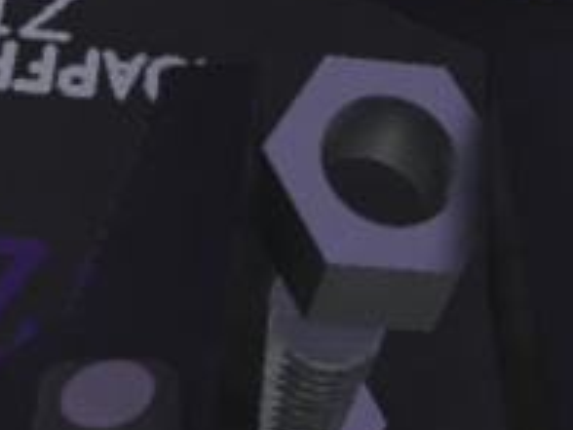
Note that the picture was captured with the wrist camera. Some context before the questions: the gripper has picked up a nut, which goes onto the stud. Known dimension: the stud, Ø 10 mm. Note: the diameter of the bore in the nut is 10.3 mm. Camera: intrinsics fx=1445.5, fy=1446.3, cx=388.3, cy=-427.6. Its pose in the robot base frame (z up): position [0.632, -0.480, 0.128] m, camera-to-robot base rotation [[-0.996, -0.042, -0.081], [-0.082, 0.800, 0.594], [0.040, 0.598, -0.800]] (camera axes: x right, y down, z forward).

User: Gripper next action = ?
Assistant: It's lined up and straight, so guide it straight on.
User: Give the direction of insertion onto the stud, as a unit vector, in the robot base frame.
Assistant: [0.14, 0.99, 0.00]
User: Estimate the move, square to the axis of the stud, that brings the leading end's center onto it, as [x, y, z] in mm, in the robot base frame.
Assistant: [0.0, 0.0, -0.1]
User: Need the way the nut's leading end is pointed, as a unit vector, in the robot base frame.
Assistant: [0.14, 0.99, 0.00]
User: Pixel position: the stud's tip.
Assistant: (329, 306)
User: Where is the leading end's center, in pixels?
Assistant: (364, 221)
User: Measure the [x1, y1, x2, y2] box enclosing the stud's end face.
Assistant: [271, 248, 386, 367]
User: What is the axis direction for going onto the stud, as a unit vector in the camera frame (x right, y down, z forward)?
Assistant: [-0.22, 0.79, 0.58]
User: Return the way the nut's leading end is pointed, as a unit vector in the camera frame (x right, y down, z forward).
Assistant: [-0.22, 0.79, 0.58]
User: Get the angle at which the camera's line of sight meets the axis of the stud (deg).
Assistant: 28.7°
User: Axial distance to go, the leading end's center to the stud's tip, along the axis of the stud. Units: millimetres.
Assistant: 13 mm
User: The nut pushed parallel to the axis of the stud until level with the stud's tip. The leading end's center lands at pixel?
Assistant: (329, 307)
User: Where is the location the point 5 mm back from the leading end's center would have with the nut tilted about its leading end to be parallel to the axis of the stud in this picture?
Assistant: (379, 185)
